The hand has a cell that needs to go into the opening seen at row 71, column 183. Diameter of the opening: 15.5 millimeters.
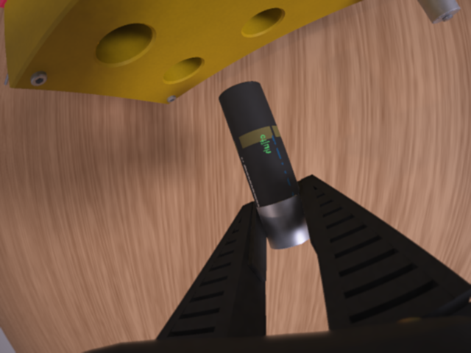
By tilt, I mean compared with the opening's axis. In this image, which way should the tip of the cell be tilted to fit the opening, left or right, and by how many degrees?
Left, 7 degrees
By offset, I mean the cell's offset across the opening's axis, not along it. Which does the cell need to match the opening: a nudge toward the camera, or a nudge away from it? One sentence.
It needs a nudge away from the camera.
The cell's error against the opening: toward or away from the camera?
Toward
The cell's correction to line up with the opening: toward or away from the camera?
Away
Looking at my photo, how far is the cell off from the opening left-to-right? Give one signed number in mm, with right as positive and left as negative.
+13.5 mm
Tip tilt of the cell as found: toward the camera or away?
As found, the tip is tilted 5° away from the camera.
